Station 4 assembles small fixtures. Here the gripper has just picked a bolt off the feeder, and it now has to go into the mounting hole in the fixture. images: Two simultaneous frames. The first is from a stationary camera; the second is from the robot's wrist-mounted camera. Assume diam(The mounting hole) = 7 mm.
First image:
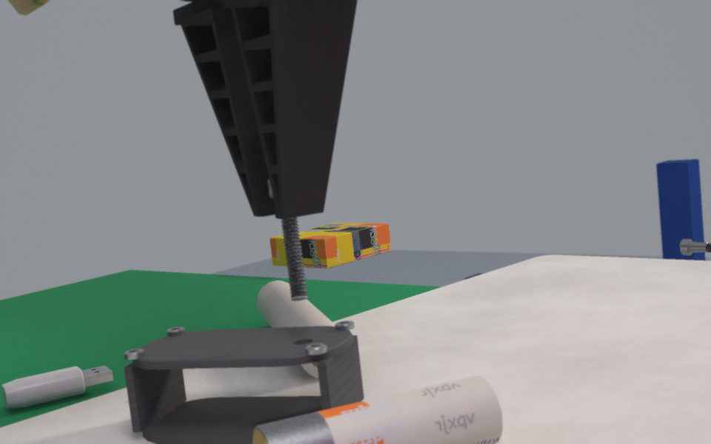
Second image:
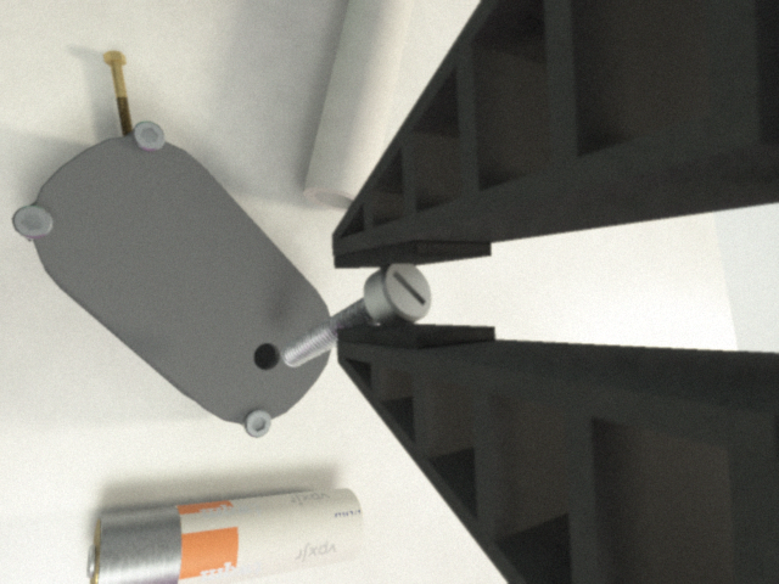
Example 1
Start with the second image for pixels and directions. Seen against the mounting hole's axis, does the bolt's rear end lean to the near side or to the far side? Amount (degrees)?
3 degrees to the far side
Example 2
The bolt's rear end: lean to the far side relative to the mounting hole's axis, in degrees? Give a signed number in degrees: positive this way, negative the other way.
3
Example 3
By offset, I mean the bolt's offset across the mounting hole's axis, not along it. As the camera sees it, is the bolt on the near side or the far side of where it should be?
the far side
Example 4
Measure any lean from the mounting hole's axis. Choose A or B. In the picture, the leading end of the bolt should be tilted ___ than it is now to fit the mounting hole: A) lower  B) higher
B
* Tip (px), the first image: (299, 299)
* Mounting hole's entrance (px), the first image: (302, 341)
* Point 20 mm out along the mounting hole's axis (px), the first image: (295, 283)
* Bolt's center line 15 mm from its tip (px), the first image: (294, 255)
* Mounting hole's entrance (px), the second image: (266, 356)
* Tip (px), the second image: (292, 355)
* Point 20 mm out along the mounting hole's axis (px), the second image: (297, 363)
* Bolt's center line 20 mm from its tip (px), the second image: (338, 328)
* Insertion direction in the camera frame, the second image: [-0.54, 0.03, 0.84]
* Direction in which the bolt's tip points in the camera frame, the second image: [-0.61, 0.36, 0.71]
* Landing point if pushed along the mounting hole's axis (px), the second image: (271, 351)
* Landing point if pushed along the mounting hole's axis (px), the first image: (304, 340)
